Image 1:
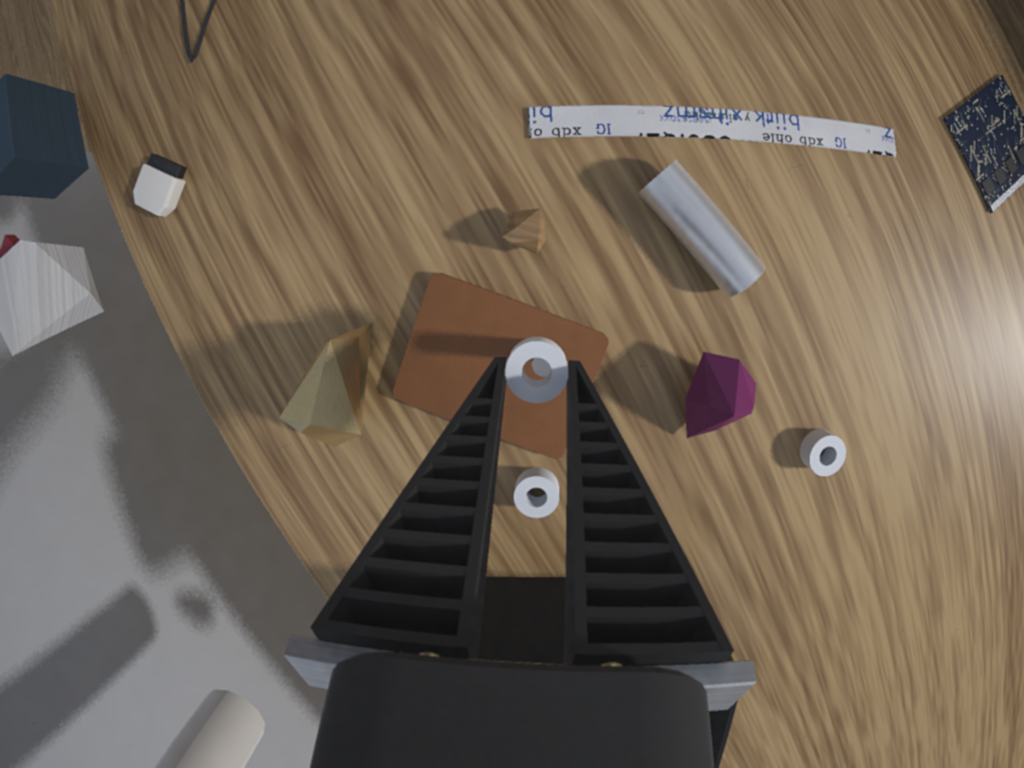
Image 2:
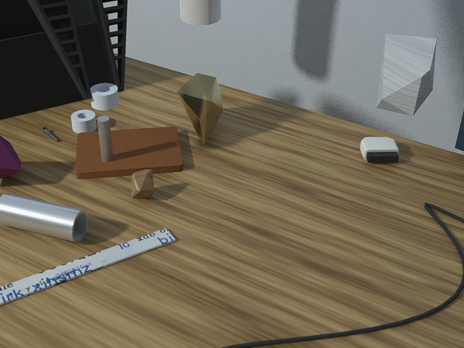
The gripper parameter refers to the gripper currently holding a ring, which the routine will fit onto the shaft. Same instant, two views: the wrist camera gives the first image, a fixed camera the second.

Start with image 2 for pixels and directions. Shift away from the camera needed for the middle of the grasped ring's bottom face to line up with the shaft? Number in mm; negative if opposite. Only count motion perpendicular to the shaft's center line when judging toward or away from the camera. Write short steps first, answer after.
Leading end at (105, 104), shaft at (103, 118)
Gap along the axis ≈ 13.1 mm
Pushed straight on, it lands at (106, 118)
Its miss has a component of 0.4 px toward the camera
Scale that way ≈ 0.62 px/mm
Offset = 0.4 / 0.62 = 0.6 mm
Answer: 0.6

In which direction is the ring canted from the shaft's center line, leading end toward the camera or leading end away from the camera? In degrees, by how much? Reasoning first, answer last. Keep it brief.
Leading end at (105, 104)
10 mm back along its center line: (103, 92)
If it were straight, that would be at (104, 92)
The difference has a component of 0.0 px toward the camera
At about 0.59 px/mm, that's 0.0 / 0.59 = 0.0 mm
Its tail end leans asin(0.0 / 10) = 0° that way
Answer: 0°
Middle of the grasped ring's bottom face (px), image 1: (537, 366)
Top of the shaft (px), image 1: (544, 364)
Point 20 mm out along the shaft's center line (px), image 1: (543, 373)
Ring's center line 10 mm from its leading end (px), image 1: (536, 370)
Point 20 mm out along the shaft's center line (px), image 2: (100, 96)
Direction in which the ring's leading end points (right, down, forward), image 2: [0.00, 0.82, 0.57]
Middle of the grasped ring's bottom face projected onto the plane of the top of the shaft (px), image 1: (537, 360)

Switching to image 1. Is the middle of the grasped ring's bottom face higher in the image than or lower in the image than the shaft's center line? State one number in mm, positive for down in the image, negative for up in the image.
-1.5

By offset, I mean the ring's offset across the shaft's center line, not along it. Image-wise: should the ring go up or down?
Down
